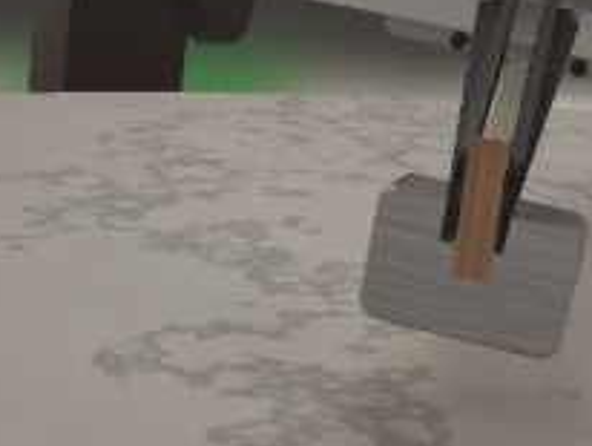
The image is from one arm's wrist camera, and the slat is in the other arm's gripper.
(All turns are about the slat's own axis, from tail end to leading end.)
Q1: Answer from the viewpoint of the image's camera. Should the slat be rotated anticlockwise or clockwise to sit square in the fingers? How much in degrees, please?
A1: clockwise, 5°
